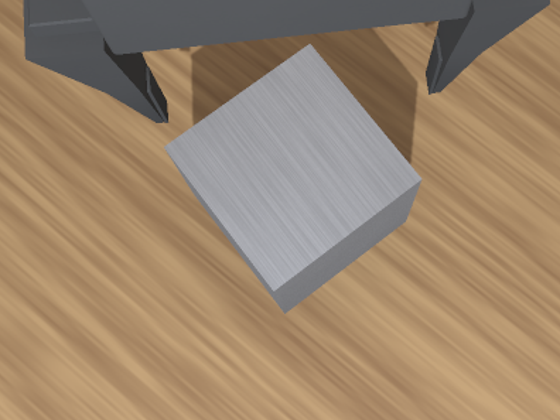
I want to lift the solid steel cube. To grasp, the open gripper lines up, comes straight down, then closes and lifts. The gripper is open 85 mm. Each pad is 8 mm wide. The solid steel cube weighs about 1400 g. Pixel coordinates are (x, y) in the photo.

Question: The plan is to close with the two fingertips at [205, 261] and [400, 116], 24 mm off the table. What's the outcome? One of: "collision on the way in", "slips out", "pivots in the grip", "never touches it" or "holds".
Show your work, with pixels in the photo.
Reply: Way in: clear.
The fingers overlap it by 33 mm from their tips.
Width at the pads: 56 mm
Once gripped, the pads press on it head-on.
Weight: about 1400 g
Center of mass: [296, 187], 2 mm horizontally from the middle of where it's gripped
The pads can hold that.
Answer: holds
